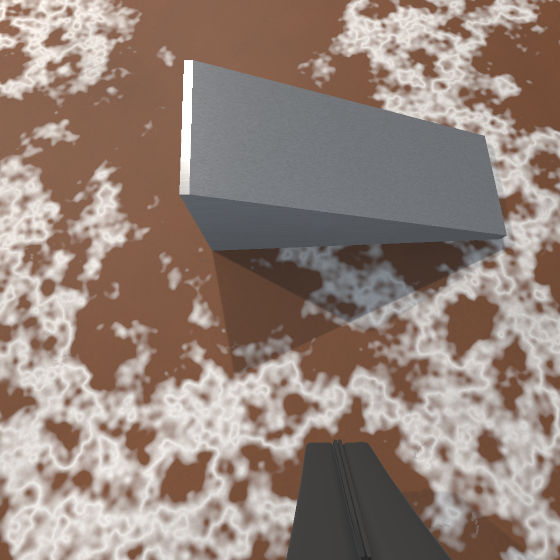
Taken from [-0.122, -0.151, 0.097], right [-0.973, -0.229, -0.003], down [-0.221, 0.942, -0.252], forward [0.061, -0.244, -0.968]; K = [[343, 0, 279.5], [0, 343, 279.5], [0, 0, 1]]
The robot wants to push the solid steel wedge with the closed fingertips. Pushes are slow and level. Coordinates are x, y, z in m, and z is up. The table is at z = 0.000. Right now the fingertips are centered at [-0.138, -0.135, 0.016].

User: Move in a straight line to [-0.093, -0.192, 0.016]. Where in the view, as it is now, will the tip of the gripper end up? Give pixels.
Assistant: [209, 187]

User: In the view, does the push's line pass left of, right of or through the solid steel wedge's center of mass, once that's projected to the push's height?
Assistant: Left of it

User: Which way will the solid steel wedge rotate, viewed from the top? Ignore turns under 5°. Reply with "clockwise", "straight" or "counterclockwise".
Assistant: clockwise
